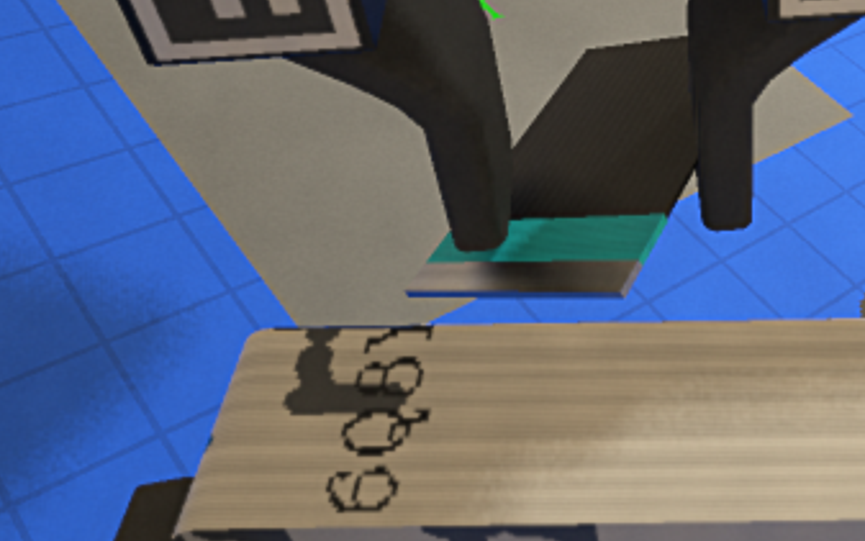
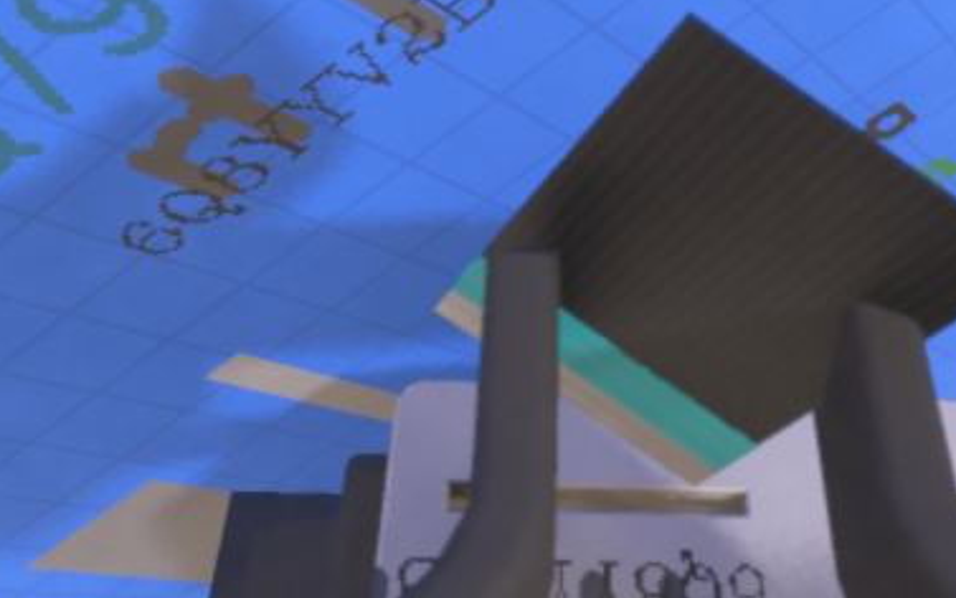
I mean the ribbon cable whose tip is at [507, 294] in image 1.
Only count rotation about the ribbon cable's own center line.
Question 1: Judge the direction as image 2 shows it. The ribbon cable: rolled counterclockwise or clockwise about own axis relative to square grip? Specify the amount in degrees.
Clockwise, 23°
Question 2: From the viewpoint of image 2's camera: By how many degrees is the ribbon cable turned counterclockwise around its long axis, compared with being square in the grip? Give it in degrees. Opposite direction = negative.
-23
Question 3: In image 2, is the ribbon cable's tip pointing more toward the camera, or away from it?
Away
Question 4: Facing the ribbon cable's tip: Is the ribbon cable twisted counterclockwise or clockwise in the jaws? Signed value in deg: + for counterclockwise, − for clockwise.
+23
